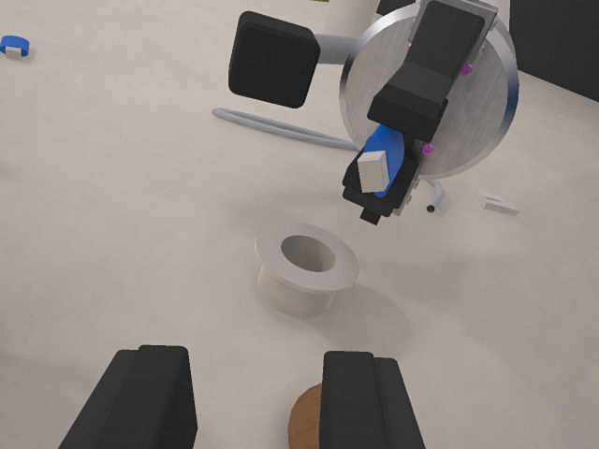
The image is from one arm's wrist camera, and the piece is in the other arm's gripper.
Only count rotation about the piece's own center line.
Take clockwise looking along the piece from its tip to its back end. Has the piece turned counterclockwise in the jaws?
Yes
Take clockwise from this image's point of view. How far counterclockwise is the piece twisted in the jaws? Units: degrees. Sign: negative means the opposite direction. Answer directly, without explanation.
29
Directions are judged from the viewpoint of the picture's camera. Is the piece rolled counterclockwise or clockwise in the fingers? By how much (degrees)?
29 degrees counterclockwise
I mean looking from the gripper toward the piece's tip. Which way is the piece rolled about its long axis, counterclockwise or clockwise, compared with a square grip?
Clockwise
